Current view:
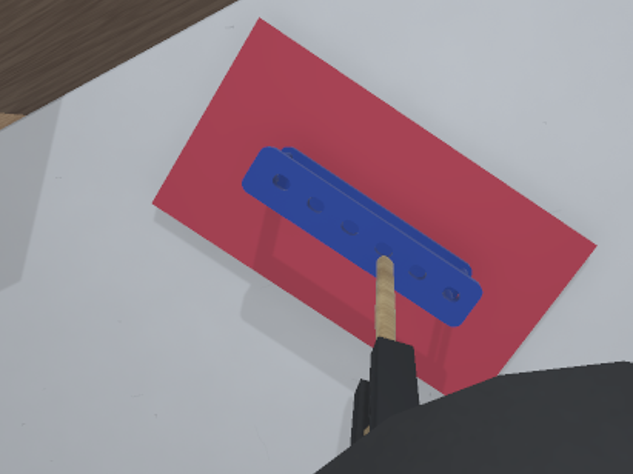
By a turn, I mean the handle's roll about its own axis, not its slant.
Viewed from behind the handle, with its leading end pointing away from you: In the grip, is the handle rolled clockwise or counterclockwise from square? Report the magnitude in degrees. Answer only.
clockwise, 17°
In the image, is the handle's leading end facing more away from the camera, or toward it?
away
